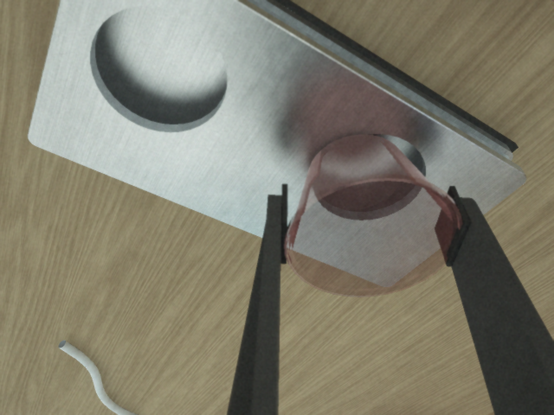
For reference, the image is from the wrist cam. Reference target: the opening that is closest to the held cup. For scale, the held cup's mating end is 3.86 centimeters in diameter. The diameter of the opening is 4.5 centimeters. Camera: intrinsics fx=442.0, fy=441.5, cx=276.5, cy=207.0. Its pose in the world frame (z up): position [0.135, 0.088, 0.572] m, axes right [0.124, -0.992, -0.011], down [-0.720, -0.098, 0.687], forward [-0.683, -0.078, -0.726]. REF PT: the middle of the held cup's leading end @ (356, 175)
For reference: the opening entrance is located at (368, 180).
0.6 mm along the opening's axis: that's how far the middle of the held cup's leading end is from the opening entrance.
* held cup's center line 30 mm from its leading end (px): (368, 230)
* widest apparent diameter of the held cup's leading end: 99 px
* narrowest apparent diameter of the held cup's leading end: 74 px
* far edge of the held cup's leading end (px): (363, 208)
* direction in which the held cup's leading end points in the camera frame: [-0.01, -0.69, 0.73]
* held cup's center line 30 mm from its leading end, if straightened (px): (366, 230)
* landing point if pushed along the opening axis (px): (356, 174)

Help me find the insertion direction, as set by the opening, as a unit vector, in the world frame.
[0.00, 0.00, -1.00]

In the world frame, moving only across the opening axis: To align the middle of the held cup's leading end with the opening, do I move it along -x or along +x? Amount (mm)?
-x, 2.7 mm

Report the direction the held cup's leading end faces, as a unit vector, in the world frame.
[0.00, 0.02, -1.00]

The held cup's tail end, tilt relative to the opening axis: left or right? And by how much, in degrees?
right, 1°

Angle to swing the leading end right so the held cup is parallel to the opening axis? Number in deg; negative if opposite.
1

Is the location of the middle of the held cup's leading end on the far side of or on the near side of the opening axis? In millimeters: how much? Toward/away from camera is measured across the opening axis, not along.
near side, 4.7 mm

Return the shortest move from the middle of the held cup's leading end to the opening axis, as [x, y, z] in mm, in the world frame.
[-2.7, -5.8, 0.0]
